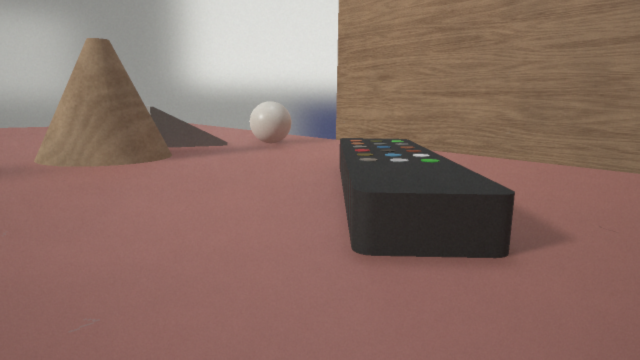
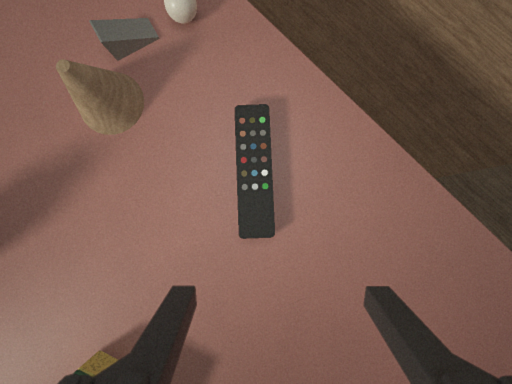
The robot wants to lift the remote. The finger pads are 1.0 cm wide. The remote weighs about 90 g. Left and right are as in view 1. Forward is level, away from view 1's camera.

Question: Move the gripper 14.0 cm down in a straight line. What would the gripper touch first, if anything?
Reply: Nothing
